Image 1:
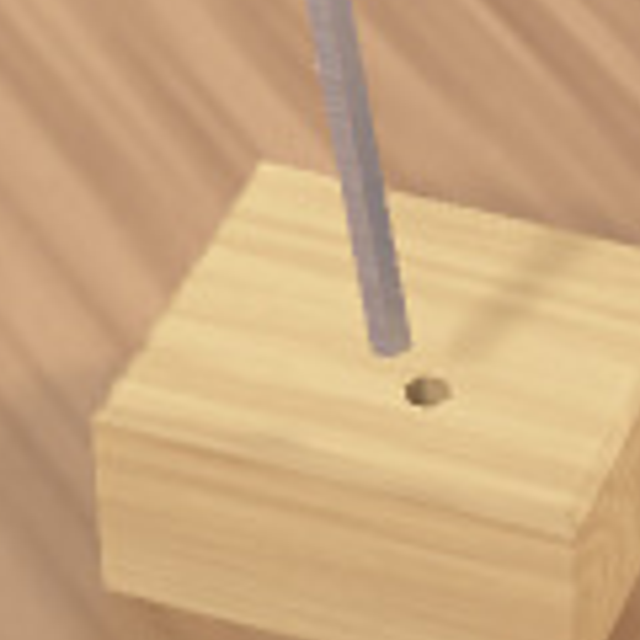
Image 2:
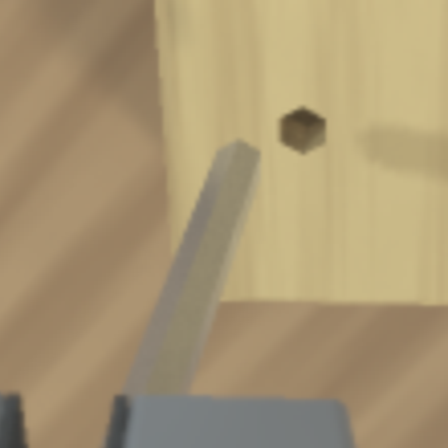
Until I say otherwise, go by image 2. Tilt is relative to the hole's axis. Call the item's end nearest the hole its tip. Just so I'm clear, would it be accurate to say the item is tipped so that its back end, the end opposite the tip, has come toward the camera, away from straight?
Yes
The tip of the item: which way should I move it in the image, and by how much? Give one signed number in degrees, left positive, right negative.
3°
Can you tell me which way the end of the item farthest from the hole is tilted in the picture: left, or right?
Left
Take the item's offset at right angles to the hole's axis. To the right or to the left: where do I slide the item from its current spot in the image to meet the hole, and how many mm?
To the right, 4.0 mm
